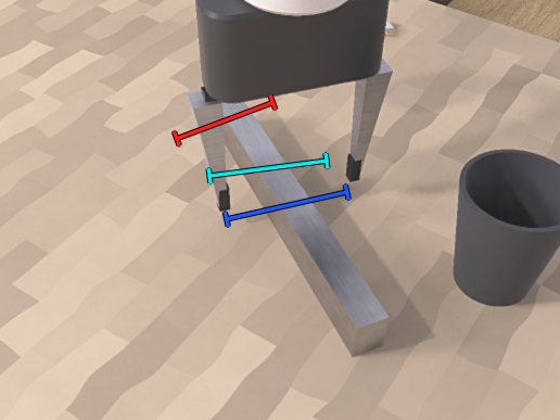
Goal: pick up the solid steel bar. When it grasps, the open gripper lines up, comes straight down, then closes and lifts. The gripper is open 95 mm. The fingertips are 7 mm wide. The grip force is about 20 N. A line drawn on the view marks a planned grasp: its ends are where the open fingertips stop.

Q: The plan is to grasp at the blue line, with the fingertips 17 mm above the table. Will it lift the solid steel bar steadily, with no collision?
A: Yes
